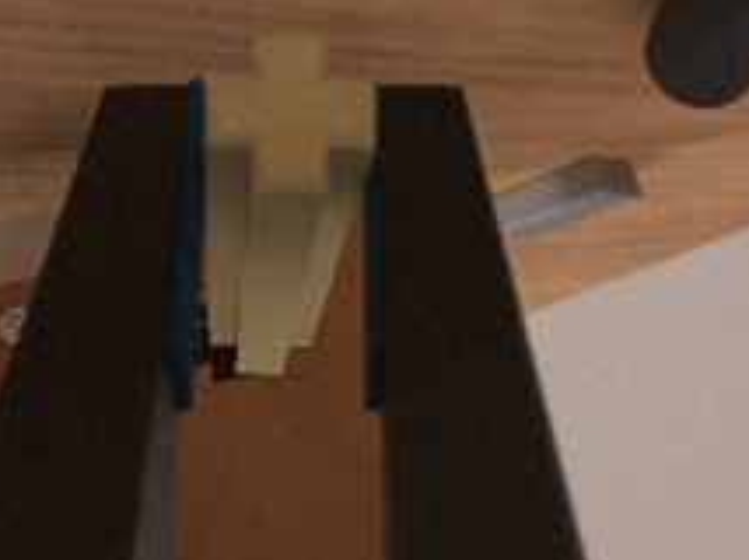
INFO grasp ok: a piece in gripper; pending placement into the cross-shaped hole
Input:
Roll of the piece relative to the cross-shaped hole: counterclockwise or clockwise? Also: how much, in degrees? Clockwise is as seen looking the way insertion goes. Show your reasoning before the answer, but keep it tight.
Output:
Across its tip, its midline runs from x=216, y=323 to x=304, y=325
Matched to the cross-shaped hole, that would run from x=217, y=334 to x=302, y=314
So it's rolled about 14° clockwise
So: clockwise, 14°
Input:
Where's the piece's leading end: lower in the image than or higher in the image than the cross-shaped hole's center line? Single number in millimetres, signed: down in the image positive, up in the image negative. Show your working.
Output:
Tip at x=260, y=324, cross-shaped hole at x=223, y=338
Gap along the axis ≈ 41.7 mm
Pushed straight in, it lands at x=255, y=388
Its miss has a component of 50.5 px down in the image
Scale that way ≈ 8.38 px/mm
Offset = 50.5 / 8.38 = 6.0 mm
So: +6.0
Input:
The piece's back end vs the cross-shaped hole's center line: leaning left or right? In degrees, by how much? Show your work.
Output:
Tip at x=260, y=324
50 mm back along its center line: x=279, y=192
If it were straight, that would be at x=270, y=187
The difference has a component of 8.4 px right
At about 15.02 px/mm, that's 8.4 / 15.02 = 0.6 mm
Its back end leans asin(0.6 / 50) = 1° that way, so its tip points left
So: right, 1°
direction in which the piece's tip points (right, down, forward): [-0.07, 0.27, 0.96]
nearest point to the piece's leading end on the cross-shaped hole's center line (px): x=221, y=261
